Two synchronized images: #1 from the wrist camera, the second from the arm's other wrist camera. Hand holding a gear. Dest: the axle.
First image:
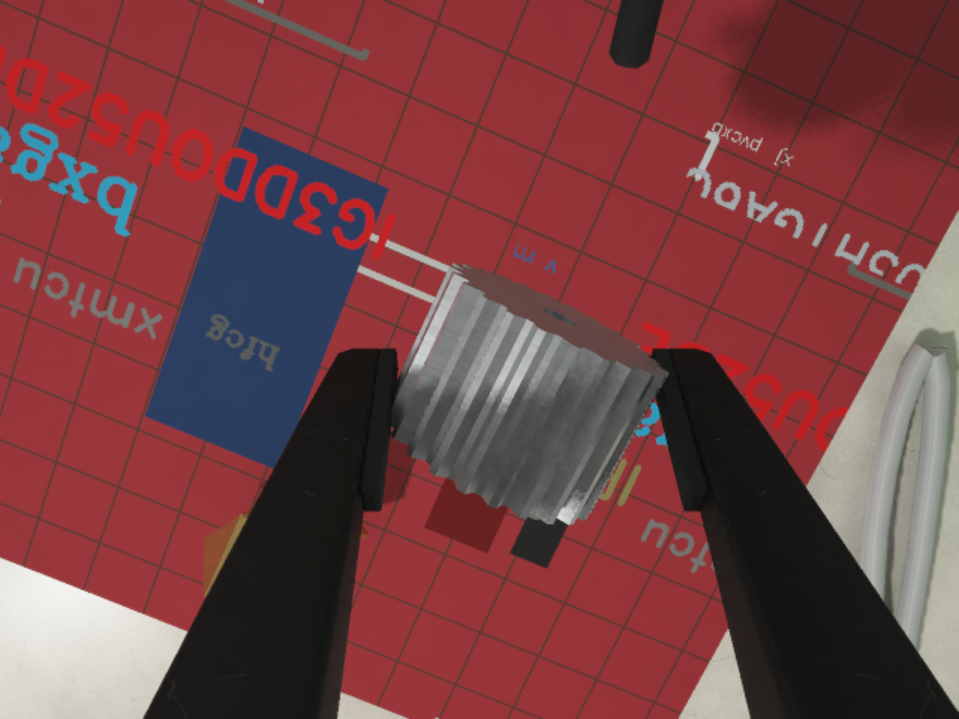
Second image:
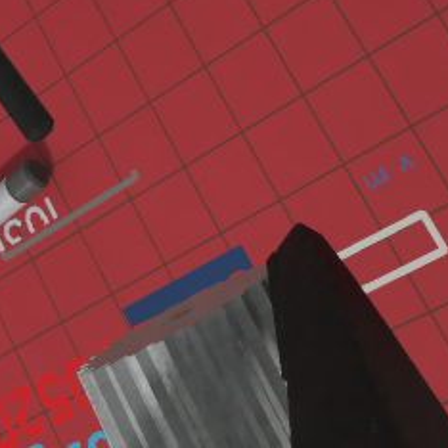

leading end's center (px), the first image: x=559, y=316
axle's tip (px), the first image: x=626, y=65
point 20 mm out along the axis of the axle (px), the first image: x=587, y=225
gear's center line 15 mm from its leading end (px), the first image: x=510, y=412
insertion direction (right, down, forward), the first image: [0.21, -0.95, -0.21]
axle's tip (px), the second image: x=44, y=135
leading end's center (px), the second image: x=179, y=315
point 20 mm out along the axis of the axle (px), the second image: x=123, y=243
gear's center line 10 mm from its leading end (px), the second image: x=212, y=381
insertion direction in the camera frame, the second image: [-0.61, -0.73, 0.30]
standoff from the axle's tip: 33 mm
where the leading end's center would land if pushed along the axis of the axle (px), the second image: x=48, y=135
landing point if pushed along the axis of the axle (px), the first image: x=620, y=66
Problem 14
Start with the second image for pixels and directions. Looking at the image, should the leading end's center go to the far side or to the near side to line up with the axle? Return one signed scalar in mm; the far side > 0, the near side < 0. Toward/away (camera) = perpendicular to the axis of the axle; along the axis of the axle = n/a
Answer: -2
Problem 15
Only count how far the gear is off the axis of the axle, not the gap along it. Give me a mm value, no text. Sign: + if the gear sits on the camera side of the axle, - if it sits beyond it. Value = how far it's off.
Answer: -2
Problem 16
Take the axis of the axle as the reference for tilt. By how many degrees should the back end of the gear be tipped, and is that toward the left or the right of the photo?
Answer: 10.0°, toward the right.
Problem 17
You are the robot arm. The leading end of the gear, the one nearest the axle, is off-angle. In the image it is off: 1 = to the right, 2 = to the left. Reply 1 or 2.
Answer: 1
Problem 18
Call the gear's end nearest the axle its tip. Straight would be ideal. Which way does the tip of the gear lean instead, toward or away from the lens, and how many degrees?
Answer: Toward the lens, 8.8°
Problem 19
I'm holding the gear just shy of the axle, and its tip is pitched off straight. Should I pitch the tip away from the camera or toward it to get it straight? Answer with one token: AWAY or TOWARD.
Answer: AWAY
